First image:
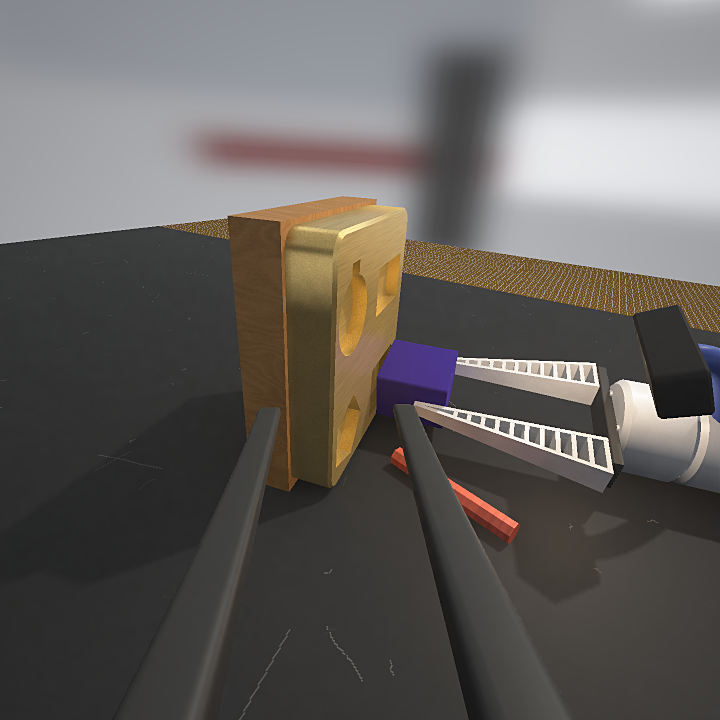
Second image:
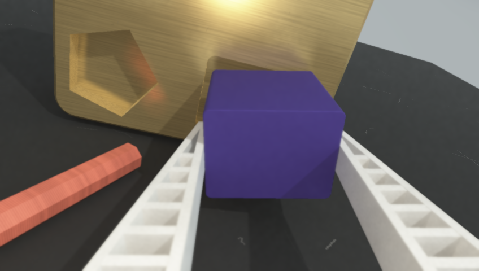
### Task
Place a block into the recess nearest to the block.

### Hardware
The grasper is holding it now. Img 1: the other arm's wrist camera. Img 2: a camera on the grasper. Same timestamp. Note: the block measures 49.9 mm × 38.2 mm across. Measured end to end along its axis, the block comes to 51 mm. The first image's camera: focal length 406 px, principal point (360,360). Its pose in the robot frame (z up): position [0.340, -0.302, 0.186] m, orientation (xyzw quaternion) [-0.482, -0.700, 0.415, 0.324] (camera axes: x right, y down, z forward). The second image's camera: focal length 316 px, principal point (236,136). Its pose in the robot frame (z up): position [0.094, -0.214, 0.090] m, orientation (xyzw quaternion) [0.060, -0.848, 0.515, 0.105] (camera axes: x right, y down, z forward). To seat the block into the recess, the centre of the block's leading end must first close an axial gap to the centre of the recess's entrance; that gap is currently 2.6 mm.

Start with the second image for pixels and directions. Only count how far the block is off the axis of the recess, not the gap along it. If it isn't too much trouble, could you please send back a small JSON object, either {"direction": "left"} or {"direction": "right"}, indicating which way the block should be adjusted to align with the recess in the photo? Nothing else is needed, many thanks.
{"direction": "left"}
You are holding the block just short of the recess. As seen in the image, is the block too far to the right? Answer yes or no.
Yes
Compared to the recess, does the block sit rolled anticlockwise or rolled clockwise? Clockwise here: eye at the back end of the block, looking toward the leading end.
anticlockwise
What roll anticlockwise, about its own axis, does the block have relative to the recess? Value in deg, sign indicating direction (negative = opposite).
13.0
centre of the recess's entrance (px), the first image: (380,379)
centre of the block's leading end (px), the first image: (385,375)
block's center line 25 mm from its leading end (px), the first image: (416,382)
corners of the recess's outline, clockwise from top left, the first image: (391,342), (387,386), (368,419), (372,370)
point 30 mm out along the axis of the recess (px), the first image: (418,387)
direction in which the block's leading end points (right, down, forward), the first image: [-0.94, -0.19, 0.27]
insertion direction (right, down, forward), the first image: [-0.94, -0.19, 0.27]
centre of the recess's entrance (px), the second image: (250,104)
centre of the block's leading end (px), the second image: (260,106)
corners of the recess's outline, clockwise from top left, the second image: (208,54), (311,79), (286,148), (193,128)
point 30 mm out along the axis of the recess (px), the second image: (253,130)
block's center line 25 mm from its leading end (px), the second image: (265,127)
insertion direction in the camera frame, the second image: [-0.01, -0.46, 0.89]
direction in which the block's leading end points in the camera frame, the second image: [-0.01, -0.46, 0.89]
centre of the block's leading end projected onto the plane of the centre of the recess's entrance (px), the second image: (260,104)
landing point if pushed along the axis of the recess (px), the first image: (382,375)
